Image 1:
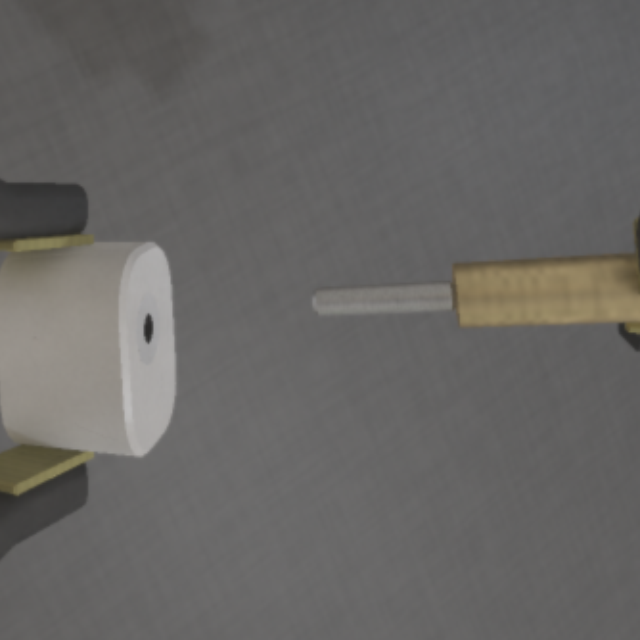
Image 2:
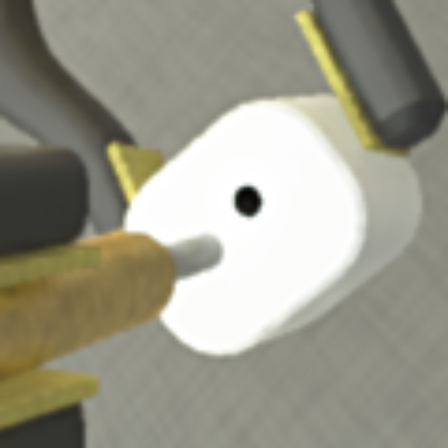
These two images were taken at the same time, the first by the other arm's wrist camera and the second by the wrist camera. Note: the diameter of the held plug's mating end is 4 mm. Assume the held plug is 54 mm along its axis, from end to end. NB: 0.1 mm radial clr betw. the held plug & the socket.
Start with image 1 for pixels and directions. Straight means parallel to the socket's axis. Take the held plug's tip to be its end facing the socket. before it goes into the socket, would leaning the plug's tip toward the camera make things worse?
yes
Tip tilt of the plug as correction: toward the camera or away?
As correction, the tip should be tilted 2° away from the camera.
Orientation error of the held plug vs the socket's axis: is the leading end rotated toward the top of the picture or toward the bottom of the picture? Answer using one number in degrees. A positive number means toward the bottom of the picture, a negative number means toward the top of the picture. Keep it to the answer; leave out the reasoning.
+4
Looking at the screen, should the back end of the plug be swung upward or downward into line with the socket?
downward
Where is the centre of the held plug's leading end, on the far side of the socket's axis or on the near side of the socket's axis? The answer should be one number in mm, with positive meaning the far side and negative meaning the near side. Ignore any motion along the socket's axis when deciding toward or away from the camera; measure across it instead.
+5
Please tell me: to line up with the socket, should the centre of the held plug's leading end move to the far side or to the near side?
Near side
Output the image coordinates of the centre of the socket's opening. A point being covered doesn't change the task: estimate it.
(148, 328)
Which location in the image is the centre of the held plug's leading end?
(313, 302)
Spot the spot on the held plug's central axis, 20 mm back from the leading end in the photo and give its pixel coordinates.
(472, 294)
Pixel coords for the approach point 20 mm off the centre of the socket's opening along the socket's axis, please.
(292, 334)
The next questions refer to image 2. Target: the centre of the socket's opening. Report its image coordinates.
(247, 201)
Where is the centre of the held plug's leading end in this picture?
(208, 250)
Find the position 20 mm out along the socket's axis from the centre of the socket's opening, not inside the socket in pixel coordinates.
(164, 219)
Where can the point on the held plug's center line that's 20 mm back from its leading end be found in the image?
(124, 279)
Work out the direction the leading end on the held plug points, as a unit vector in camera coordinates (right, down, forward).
[0.41, 0.00, 0.91]
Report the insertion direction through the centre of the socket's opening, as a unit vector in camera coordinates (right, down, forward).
[0.49, 0.00, 0.87]
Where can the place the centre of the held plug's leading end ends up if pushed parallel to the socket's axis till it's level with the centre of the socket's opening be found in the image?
(297, 227)
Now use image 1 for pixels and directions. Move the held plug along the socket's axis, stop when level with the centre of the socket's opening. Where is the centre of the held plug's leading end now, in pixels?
(159, 297)
